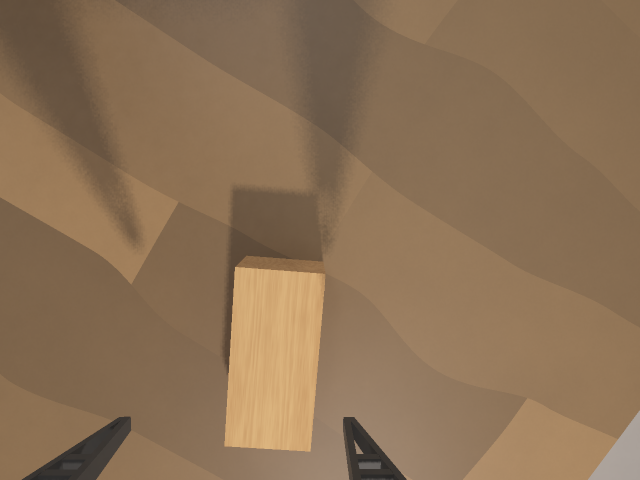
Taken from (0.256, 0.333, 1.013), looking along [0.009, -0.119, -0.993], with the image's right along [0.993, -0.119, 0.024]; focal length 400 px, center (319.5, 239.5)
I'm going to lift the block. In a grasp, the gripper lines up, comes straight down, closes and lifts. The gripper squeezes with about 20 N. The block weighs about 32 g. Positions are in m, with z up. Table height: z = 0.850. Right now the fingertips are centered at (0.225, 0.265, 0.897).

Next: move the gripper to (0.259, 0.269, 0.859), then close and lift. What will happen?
A finger hits the block on the way in.

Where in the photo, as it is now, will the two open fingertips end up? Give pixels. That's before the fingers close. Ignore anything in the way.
(255, 350) and (417, 351)

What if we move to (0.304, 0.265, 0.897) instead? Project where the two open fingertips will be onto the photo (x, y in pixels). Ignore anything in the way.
(385, 391) and (592, 392)

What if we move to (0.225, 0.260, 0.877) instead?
(158, 405) and (340, 405)

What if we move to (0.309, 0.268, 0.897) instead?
(400, 383) and (607, 383)
